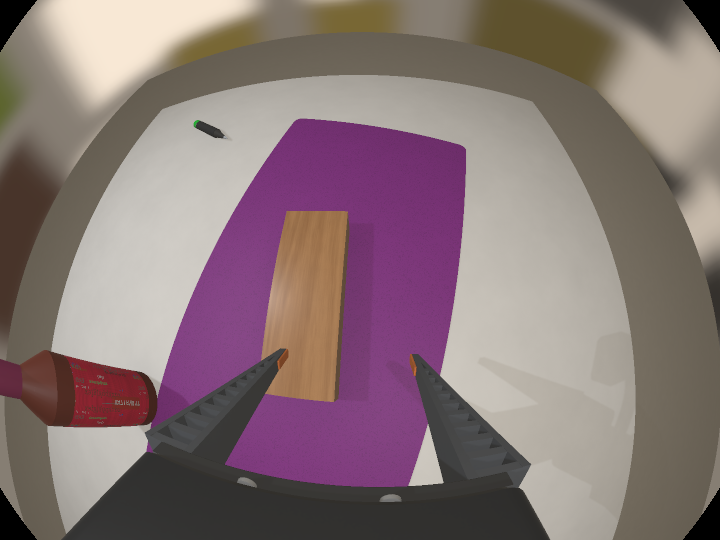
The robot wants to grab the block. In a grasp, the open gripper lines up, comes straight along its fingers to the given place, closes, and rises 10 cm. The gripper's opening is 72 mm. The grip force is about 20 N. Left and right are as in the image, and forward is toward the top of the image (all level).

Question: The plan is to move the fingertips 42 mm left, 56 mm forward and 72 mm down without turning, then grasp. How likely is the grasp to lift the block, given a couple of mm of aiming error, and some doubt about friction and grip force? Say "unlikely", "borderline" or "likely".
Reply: likely

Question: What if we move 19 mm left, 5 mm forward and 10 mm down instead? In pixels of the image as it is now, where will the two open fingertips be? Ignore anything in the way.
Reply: (265, 345) and (376, 352)

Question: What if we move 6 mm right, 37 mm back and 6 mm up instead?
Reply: (293, 415) and (423, 420)

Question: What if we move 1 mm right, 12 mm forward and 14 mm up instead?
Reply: (284, 328) and (414, 333)

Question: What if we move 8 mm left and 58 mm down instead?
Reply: (298, 359) and (387, 363)

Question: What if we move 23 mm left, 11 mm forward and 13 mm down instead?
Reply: (262, 336) and (369, 343)

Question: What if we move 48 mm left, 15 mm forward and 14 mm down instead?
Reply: (231, 329) and (330, 337)
